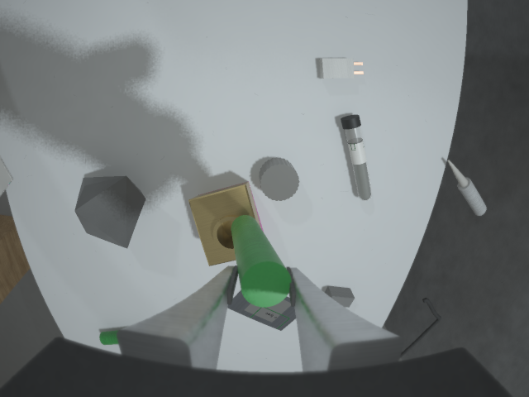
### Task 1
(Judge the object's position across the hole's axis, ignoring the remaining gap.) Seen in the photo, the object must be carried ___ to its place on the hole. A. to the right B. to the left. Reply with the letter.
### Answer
B

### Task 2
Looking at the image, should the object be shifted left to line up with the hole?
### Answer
Yes

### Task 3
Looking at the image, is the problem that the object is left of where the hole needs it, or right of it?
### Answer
It's right of it.

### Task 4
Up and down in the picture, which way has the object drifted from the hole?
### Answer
Up

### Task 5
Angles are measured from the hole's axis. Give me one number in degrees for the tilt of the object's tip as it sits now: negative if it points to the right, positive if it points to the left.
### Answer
+9°

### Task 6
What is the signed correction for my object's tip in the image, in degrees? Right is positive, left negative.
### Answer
9°
